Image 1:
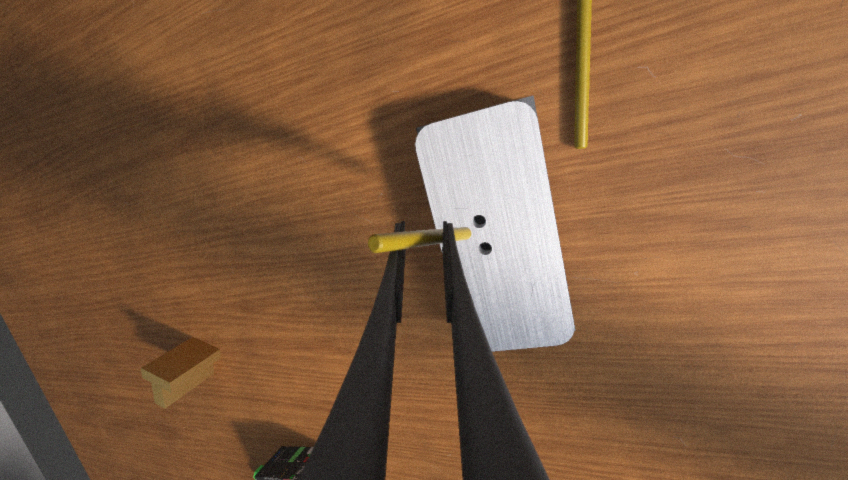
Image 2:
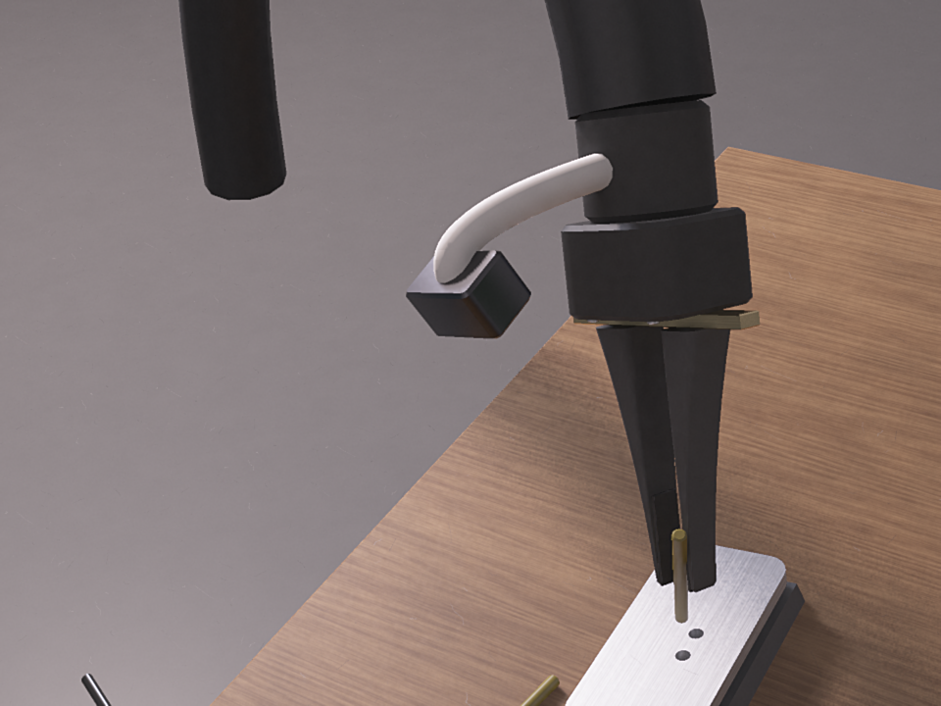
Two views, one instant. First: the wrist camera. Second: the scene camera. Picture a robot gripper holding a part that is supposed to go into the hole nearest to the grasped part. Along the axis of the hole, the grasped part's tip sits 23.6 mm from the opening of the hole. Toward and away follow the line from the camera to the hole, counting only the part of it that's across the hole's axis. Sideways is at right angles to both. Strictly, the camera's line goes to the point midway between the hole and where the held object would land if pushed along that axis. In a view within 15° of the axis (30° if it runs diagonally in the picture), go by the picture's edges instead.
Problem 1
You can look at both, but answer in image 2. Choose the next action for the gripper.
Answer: Swing the part's back end 3.9° left and 20.4° farther from the camera, pivoting on its tip. Move the part 2.2 mm left and 2.6 mm farther from the camera. Then push it straight in.

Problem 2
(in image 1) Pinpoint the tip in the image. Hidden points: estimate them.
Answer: (466, 233)

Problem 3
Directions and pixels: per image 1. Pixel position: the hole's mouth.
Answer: (479, 221)

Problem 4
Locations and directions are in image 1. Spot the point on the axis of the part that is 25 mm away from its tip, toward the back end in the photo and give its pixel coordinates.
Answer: (440, 236)

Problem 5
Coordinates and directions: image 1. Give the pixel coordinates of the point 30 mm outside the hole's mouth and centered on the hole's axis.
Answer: (471, 238)

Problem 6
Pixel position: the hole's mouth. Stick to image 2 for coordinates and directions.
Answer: (682, 655)

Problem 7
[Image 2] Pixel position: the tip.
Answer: (681, 618)

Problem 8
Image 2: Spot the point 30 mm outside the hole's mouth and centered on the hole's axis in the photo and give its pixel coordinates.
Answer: (674, 603)

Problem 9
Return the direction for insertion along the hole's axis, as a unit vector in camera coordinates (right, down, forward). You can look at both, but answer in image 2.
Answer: [0.20, 0.84, 0.50]

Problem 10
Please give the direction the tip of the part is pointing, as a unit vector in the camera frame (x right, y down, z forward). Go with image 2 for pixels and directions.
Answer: [0.12, 0.62, 0.78]

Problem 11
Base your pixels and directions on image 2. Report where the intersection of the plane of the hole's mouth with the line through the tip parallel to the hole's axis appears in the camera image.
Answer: (688, 658)

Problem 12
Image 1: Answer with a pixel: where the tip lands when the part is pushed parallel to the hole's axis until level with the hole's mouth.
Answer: (472, 220)

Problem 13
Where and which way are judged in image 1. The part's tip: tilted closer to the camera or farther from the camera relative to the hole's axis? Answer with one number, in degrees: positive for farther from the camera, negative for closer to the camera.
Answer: +4.6

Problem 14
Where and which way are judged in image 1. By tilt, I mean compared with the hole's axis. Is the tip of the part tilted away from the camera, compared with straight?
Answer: Yes
